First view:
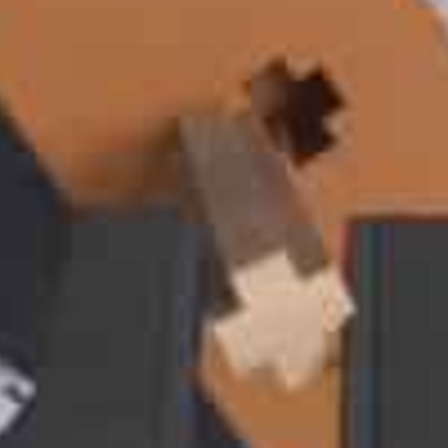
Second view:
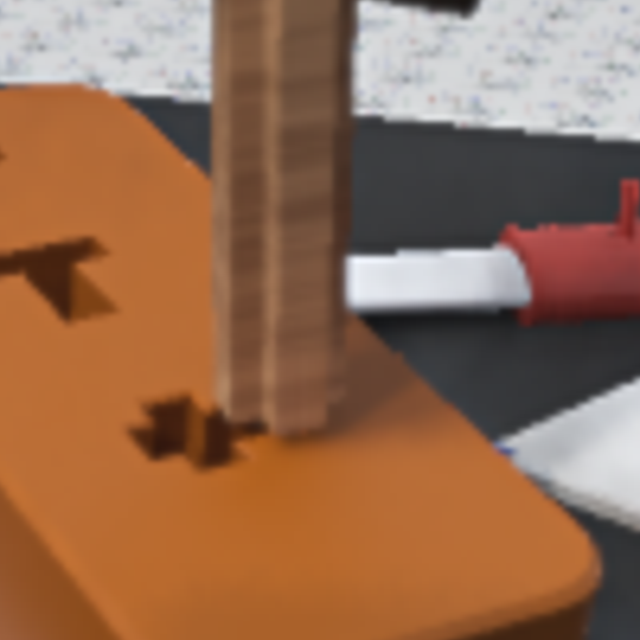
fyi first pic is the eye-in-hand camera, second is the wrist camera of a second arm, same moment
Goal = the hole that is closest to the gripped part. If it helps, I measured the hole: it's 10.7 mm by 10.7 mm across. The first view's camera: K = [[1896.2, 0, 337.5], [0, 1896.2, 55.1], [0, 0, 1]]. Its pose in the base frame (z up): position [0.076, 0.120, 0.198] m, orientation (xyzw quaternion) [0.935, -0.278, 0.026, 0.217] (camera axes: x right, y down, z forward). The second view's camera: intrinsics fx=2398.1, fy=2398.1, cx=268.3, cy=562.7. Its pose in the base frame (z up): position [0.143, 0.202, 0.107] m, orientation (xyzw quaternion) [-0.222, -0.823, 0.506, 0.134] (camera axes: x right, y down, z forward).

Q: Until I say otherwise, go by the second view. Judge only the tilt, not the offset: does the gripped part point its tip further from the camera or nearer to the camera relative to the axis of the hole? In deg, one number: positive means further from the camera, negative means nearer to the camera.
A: +2.8
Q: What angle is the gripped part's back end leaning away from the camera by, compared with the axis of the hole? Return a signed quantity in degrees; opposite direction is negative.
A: -2.8
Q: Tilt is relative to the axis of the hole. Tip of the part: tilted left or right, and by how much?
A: Right by 4.7°
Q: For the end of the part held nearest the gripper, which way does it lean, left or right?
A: left
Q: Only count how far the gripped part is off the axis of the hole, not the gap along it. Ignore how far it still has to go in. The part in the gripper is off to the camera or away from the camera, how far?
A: Away from the camera, 3.4 mm.
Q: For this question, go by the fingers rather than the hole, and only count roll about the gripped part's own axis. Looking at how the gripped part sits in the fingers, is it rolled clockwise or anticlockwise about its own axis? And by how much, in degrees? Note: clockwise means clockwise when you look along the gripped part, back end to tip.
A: anticlockwise, 26.0 degrees
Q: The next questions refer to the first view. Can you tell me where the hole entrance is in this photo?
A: (288, 115)
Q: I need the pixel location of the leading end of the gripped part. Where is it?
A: (220, 153)
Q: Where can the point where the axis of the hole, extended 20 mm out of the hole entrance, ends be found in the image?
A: (297, 174)
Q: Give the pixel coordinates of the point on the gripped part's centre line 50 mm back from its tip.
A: (280, 312)
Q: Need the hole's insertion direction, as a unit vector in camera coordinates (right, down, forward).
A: [-0.07, -0.24, 0.97]
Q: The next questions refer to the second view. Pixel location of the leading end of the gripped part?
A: (279, 400)
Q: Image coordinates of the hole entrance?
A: (195, 429)
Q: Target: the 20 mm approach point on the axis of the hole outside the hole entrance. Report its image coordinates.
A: (213, 222)
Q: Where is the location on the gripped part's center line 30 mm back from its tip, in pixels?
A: (282, 87)
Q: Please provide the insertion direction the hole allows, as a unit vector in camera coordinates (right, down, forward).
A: [-0.09, 0.80, 0.59]
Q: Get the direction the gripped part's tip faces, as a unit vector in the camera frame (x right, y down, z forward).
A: [-0.01, 0.78, 0.63]
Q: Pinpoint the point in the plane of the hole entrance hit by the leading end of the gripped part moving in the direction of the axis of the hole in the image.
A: (277, 416)
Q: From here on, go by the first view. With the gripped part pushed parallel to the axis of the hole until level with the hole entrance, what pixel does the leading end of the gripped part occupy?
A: (220, 149)
